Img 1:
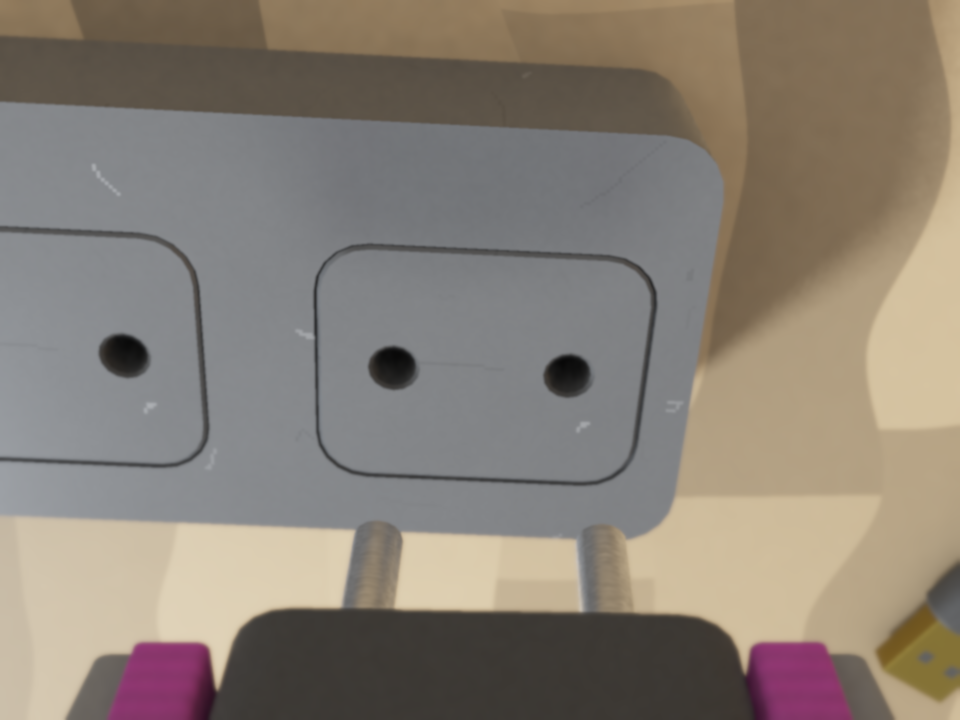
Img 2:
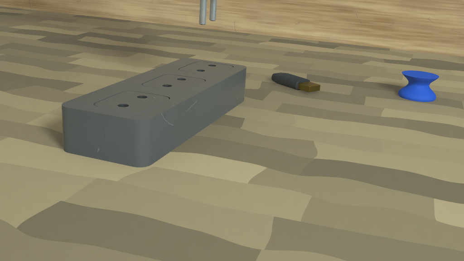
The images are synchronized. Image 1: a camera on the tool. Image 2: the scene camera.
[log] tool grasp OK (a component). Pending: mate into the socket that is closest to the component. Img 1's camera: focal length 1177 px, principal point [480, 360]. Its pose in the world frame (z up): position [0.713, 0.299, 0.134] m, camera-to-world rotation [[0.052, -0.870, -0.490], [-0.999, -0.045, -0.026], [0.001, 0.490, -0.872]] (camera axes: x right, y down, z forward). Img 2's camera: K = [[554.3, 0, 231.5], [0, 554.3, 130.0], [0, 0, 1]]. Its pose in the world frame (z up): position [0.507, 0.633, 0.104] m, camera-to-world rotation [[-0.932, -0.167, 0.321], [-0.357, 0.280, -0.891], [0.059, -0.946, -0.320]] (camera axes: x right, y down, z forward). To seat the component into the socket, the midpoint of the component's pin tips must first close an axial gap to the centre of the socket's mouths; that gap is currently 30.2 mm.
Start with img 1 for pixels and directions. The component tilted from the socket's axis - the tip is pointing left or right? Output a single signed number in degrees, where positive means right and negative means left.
1
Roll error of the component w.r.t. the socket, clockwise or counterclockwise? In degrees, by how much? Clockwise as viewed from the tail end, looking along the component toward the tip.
Counterclockwise, 3 deg
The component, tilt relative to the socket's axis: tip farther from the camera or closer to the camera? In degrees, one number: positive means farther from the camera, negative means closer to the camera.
-1
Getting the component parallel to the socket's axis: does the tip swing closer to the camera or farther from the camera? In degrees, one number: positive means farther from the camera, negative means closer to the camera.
1
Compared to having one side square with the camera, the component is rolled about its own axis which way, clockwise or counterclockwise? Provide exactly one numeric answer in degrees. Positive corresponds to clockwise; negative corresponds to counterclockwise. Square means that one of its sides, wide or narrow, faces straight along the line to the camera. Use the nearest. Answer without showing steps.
-1
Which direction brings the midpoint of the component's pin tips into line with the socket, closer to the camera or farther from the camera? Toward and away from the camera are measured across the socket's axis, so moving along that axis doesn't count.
Farther
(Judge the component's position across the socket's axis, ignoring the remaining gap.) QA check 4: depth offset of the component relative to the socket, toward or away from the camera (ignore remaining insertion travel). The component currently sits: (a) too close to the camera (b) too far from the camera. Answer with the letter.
a
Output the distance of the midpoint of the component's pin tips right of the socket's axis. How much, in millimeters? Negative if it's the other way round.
0.6
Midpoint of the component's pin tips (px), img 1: [489, 538]
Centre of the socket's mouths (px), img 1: [481, 371]
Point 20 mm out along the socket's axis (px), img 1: [482, 478]
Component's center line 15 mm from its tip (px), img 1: [485, 665]
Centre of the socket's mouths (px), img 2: [206, 67]
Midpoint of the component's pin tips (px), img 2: [207, 22]
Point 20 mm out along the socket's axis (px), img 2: [207, 38]
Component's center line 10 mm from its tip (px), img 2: [208, 7]
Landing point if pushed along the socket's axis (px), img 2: [205, 67]
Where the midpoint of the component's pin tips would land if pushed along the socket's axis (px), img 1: [487, 364]
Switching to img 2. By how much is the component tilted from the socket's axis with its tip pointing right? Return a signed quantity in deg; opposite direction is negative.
0
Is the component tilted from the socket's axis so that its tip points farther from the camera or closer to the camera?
Farther
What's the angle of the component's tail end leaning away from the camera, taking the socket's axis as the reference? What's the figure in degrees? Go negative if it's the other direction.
-2
